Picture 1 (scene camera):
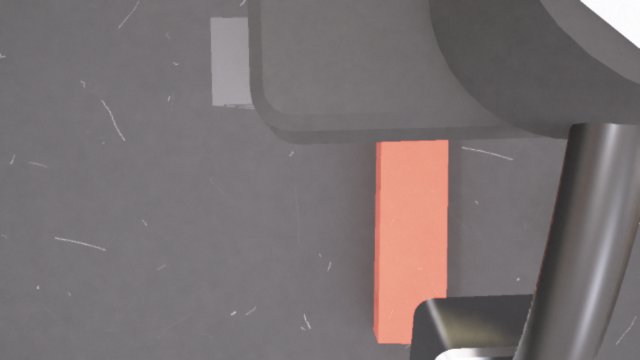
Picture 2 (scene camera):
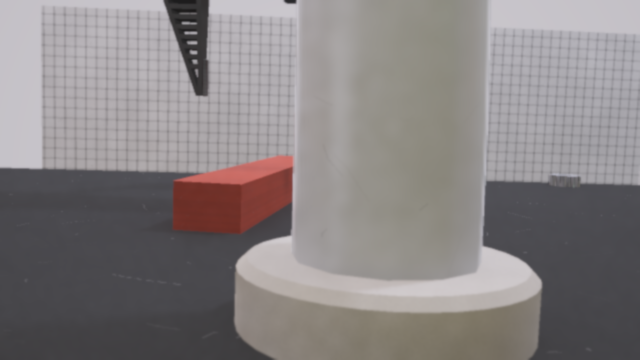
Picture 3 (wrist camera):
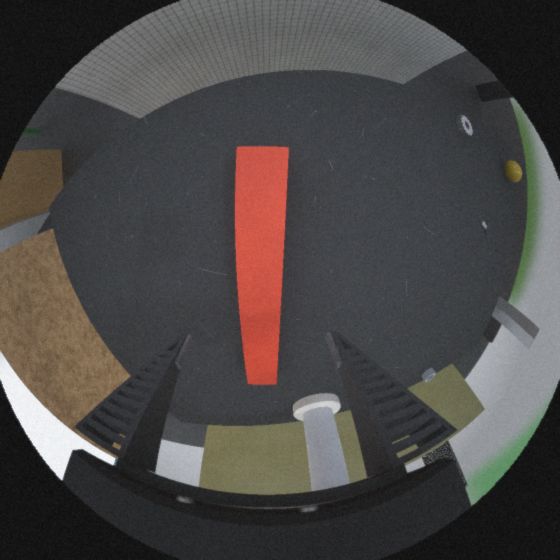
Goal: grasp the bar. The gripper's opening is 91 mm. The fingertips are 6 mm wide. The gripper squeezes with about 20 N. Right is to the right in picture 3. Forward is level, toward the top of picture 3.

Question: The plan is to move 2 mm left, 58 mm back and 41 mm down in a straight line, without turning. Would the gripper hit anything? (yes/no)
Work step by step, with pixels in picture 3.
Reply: Path of the gripper's tip: [257, 339] to [261, 352]
Height above the table: 74 mm to 33 mm
Nothing is in the way.
Answer: no
